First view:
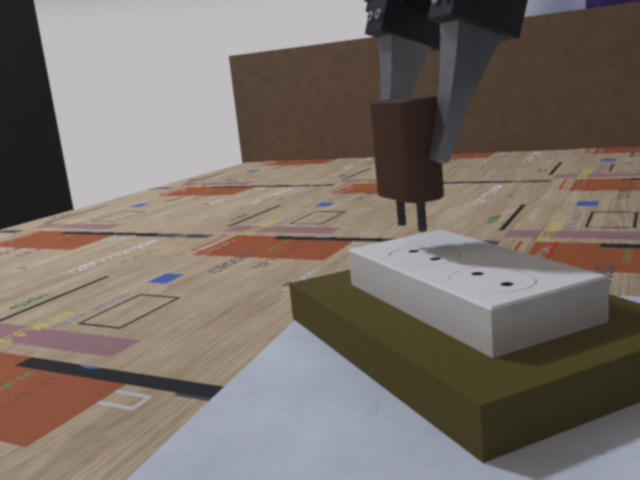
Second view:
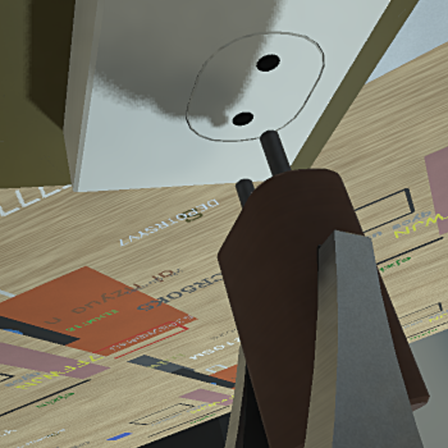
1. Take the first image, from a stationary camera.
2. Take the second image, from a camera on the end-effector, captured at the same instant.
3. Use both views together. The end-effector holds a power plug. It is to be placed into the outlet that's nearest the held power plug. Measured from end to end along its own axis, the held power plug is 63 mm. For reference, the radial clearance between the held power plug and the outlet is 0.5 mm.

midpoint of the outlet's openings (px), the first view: [424, 254]
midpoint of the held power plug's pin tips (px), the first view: [412, 228]
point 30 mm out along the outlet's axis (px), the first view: [420, 194]
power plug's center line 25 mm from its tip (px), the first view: [408, 178]
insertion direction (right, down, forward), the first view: [0.10, 0.97, 0.23]
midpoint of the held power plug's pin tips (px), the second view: [255, 159]
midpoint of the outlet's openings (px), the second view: [254, 92]
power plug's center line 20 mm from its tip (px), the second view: [280, 234]
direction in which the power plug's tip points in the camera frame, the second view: [-0.30, -0.85, 0.44]
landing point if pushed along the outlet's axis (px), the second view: [241, 119]
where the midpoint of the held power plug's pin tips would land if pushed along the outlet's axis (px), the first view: [413, 251]

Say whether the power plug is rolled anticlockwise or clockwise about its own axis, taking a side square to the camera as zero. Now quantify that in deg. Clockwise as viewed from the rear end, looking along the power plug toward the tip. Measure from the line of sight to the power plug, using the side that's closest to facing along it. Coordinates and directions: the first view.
31 deg anticlockwise

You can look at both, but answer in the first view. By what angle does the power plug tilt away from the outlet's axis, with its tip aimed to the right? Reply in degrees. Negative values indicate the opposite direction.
0

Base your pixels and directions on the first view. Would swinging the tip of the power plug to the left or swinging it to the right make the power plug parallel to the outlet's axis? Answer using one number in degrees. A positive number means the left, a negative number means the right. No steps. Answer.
0

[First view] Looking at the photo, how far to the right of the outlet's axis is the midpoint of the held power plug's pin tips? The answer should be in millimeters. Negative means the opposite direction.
-5

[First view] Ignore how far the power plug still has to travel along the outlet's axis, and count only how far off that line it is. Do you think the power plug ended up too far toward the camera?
No

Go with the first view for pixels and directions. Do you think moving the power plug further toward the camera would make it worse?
No

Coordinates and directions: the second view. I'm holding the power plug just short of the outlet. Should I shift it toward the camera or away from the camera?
I should shift it toward the camera.

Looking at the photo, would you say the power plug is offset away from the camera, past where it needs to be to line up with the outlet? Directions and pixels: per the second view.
Yes

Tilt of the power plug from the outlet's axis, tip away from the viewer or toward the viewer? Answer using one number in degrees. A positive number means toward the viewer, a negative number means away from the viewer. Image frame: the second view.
0
